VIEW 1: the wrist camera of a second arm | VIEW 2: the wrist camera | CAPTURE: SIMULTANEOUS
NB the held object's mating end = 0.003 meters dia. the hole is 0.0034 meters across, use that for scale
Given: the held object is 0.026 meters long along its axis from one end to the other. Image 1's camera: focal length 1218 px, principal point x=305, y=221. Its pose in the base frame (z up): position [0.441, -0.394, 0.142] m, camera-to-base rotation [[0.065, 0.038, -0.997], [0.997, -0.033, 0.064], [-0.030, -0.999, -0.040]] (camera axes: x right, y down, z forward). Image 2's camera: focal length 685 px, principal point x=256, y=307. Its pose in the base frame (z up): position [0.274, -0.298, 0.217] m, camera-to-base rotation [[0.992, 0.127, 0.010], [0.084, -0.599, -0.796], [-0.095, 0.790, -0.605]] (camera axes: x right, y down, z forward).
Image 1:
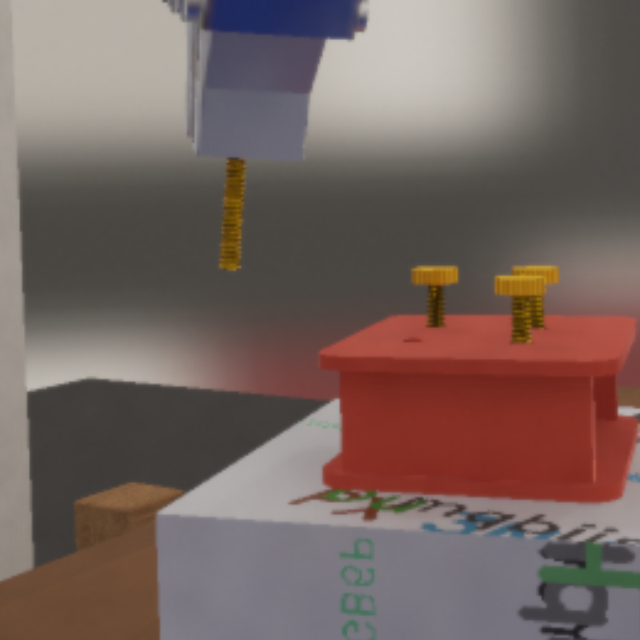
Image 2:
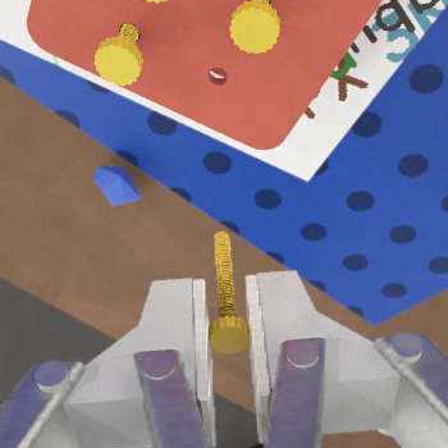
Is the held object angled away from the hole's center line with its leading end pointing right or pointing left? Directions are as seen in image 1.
left
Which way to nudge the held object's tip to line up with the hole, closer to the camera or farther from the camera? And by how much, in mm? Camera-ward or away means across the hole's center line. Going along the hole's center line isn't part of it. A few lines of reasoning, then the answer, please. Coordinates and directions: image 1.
Image 1: leading end at x=229, y=267, hole at x=413, y=340
Image 2: leading end at x=221, y=236, hole at x=217, y=76
Let g be the gap along the axis, d the offset away from image 1's camera, and s the offset to the right in image 1
s ≈ -26.3 mm
In image 1 it looks 10.8 mm out along the axis: 0.99 g + 0.14 d + 0.01 s = 10.8
In image 2 it looks 7.2 mm across the axis (right is positive): -1.0 d - 0.07 s = 7.2
Solving: g = 11.9 mm, d = -5.4 mm
Answer: farther, 5.4 mm
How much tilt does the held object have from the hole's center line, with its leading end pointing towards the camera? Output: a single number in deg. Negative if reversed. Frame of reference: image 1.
-10
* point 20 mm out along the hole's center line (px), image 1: x=409, y=204
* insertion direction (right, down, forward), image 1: [0.03, 1.00, 0.04]
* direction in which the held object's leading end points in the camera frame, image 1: [-0.08, 0.98, 0.20]
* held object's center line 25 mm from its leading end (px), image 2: x=229, y=338
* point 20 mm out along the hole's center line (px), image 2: x=200, y=153
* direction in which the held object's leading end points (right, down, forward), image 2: [-0.09, -0.74, 0.67]
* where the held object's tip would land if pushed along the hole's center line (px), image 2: x=229, y=193
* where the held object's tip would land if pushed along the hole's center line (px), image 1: x=232, y=350
